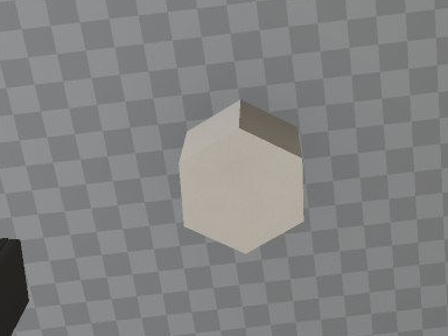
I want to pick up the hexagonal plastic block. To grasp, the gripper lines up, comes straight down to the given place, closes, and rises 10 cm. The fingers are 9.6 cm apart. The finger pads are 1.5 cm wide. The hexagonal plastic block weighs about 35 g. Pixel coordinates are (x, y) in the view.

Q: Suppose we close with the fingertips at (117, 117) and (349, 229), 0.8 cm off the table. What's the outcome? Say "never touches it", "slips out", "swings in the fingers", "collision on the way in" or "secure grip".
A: secure grip
